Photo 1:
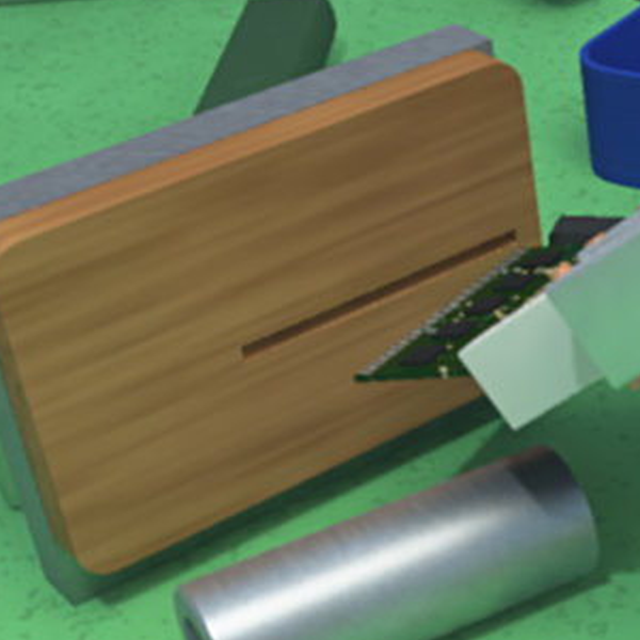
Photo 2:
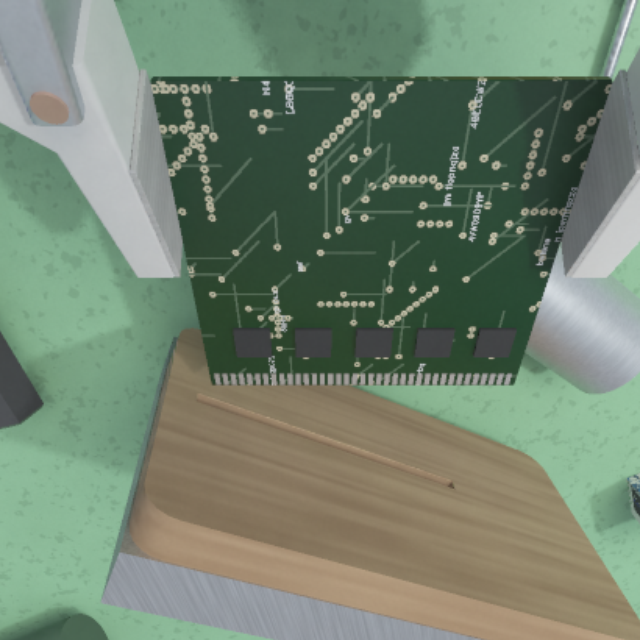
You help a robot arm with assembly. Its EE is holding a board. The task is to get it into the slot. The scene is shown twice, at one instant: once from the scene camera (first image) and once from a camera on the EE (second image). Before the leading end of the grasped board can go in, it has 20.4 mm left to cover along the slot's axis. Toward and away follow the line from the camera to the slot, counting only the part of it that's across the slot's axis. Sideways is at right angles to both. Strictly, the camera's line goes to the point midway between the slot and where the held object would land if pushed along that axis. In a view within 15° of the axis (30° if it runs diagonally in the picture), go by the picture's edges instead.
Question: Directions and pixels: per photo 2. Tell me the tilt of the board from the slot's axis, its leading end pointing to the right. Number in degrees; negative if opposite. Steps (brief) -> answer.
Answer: Leading end at (362, 383)
50 mm back along its center line: (374, 183)
If it were straight, that would be at (473, 188)
The difference has a component of 82.5 px to the left
At about 5.07 px/mm, that's 82.5 / 5.07 = 16.3 mm
Its rear end leans asin(16.3 / 50) = 19° that way, so its leading end points to the right
So: +19

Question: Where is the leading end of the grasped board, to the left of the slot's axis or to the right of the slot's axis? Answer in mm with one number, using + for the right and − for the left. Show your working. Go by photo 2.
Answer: Leading end at (362, 383), slot at (335, 444)
Gap along the axis ≈ 20.4 mm
Pushed straight in, it lands at (327, 445)
Its miss has a component of 6.5 px to the left
Scale that way ≈ 3.69 px/mm
Offset = 6.5 / 3.69 = 1.8 mm
So: -1.8

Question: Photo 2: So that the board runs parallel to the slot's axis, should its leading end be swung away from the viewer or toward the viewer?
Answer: Toward

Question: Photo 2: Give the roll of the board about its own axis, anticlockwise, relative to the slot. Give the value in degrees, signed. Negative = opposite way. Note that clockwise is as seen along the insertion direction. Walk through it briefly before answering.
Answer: Across its leading end, its midline runs from (218, 383) to (506, 383)
Matched to the slot, that would run from (218, 387) to (505, 379)
So it's rolled about 3° clockwise
So: -3
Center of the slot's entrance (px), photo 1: (385, 292)
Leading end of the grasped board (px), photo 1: (441, 311)
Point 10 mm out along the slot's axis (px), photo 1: (408, 307)
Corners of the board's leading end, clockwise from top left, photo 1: (356, 373), (515, 250), (516, 256), (358, 380)
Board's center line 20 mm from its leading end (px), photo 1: (513, 305)
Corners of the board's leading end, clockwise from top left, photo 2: (219, 381), (506, 381), (507, 385), (218, 385)
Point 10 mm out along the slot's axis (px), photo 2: (352, 415)
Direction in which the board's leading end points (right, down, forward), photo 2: [0.00, 0.64, 0.77]
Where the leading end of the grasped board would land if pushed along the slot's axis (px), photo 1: (393, 282)

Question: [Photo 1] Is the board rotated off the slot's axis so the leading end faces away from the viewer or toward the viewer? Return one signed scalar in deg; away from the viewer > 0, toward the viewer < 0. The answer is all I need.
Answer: -8

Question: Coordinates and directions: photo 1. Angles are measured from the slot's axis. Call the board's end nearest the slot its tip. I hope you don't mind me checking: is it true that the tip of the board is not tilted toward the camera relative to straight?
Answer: No
